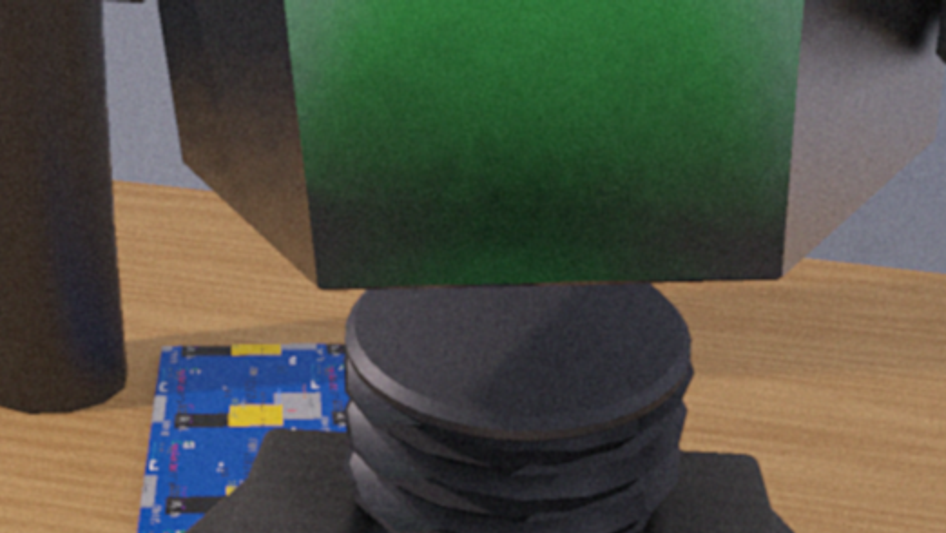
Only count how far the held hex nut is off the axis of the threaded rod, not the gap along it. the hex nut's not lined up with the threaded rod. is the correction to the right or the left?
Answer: to the left
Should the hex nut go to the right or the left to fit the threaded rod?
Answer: It should go to the left.
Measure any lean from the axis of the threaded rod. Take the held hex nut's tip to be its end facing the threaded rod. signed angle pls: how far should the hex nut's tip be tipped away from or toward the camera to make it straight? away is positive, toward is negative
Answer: +6°
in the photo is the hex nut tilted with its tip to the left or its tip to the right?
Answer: right
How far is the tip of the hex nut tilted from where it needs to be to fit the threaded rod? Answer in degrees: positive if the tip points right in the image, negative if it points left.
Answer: +5°
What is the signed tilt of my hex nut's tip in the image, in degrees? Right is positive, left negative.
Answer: 5°
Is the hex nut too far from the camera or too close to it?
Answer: Too close to the camera, by 2.4 mm.
